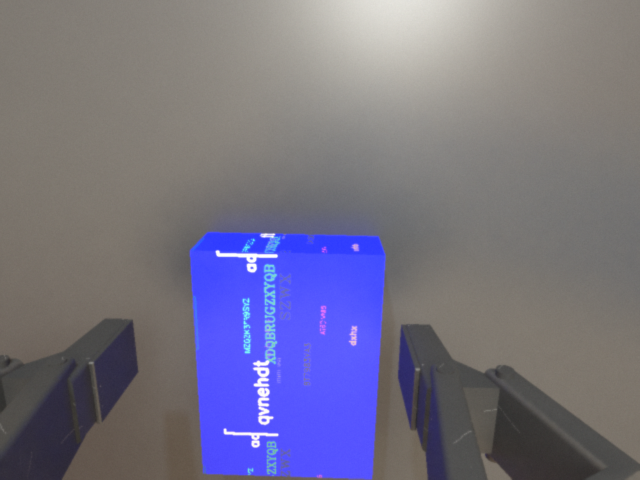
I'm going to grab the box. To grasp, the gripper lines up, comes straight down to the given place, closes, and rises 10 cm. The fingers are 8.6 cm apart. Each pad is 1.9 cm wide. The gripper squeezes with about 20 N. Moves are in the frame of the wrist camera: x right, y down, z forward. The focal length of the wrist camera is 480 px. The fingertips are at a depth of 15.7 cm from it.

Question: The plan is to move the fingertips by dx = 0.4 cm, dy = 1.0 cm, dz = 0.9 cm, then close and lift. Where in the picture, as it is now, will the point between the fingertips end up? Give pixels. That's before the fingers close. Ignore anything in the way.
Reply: [282, 372]

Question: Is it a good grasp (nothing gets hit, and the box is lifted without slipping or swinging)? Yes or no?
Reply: No
